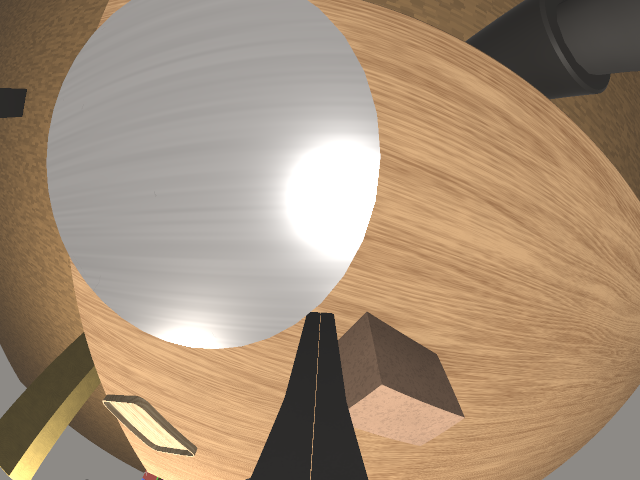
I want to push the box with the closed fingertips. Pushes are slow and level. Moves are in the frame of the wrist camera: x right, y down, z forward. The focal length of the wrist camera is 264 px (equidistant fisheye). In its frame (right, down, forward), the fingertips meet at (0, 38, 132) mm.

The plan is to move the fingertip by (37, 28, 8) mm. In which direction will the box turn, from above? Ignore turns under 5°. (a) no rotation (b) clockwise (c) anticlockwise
b

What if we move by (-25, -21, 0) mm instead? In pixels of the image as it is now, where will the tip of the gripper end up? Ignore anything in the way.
(270, 274)

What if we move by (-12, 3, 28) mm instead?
(300, 307)

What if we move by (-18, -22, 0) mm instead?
(285, 271)

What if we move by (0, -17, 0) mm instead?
(320, 282)

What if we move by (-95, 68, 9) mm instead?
(181, 395)

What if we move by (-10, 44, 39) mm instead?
(306, 358)
